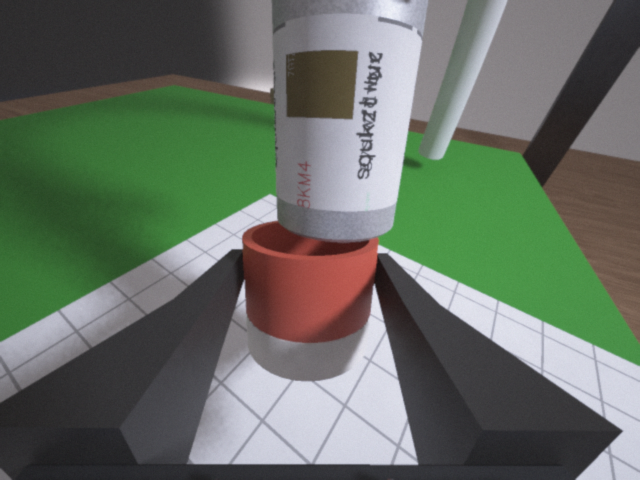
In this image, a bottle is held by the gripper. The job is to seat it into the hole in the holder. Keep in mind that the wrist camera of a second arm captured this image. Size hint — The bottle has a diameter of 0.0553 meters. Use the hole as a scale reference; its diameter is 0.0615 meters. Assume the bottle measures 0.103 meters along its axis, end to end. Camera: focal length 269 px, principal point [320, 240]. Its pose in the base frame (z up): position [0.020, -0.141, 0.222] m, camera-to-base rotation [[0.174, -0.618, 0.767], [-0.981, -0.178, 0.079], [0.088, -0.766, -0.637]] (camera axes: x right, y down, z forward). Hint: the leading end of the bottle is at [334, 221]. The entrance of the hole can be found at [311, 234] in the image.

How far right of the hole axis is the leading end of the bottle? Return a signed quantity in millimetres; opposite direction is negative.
11.5

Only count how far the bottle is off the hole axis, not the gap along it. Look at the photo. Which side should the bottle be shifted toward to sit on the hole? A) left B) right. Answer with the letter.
A

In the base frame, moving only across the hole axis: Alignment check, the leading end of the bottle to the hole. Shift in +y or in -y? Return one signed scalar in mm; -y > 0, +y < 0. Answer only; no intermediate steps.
-12.3

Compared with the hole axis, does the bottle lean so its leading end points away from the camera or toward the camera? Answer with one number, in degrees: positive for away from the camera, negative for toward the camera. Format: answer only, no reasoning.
5

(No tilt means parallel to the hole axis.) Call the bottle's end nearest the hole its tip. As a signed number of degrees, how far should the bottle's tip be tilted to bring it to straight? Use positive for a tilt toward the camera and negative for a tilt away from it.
+5°

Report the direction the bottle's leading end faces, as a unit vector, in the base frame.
[-0.27, -0.09, -0.96]

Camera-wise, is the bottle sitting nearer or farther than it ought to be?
nearer

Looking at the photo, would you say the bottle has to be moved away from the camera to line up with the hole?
Yes

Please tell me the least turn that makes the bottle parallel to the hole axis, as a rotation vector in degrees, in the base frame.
[-1, 5, 0]

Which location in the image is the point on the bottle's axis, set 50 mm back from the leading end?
[341, 107]

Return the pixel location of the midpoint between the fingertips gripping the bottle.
[344, 18]

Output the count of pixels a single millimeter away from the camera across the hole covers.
0.6

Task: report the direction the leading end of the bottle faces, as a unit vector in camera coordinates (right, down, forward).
[-0.04, 0.92, 0.40]

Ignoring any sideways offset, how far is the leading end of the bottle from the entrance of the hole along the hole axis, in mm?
9.9 mm

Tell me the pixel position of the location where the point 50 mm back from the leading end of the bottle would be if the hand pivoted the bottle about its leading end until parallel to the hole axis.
[340, 108]

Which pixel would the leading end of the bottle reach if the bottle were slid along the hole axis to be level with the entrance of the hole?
[333, 240]
